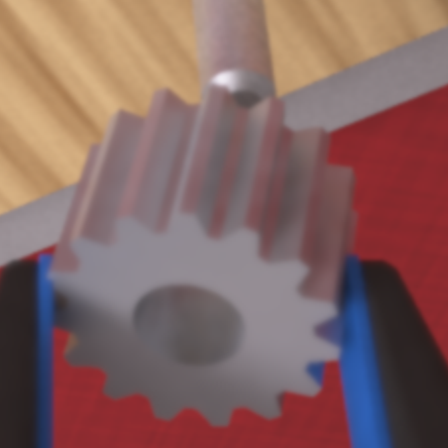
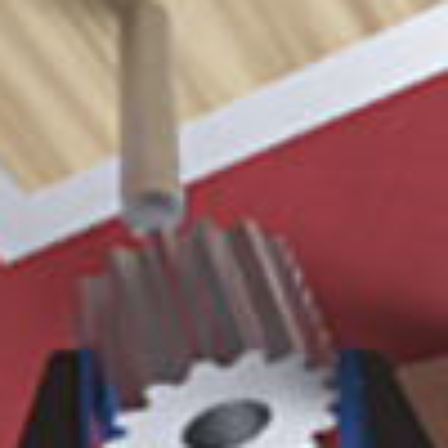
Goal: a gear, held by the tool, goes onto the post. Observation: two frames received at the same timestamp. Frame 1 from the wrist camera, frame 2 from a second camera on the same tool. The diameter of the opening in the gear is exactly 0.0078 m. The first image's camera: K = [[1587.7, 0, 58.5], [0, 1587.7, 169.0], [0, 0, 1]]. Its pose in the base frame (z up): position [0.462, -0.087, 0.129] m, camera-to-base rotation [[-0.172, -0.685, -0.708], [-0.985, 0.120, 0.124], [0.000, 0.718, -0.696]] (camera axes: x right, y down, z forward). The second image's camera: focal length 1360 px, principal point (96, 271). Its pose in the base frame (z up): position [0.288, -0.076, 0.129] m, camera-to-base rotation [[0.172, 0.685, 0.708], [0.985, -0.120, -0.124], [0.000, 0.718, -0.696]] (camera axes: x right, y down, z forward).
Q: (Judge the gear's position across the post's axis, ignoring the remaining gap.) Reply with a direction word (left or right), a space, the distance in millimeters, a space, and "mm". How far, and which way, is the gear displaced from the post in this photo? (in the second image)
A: right 2.3 mm

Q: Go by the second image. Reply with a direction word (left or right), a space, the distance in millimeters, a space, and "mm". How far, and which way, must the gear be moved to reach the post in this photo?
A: left 2.3 mm

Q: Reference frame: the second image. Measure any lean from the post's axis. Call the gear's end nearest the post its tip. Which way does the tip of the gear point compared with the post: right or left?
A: Left

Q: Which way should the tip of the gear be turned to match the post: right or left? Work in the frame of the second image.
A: Right

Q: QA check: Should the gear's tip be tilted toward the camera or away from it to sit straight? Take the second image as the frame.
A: The tip should be tilted 5.9° away from the camera.

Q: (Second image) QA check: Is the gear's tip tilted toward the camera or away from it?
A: The tip is tilted 5.9° toward the camera.
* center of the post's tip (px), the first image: (240, 107)
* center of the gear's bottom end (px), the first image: (219, 193)
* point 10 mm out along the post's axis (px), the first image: (250, 200)
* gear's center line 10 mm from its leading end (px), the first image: (198, 286)
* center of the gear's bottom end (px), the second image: (181, 296)
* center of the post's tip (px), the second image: (152, 222)
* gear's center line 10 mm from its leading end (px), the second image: (213, 389)
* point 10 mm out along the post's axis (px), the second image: (155, 302)
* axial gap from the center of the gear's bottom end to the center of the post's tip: 9.3 mm
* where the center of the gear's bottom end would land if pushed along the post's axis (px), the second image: (177, 222)
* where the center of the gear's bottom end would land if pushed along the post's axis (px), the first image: (211, 107)
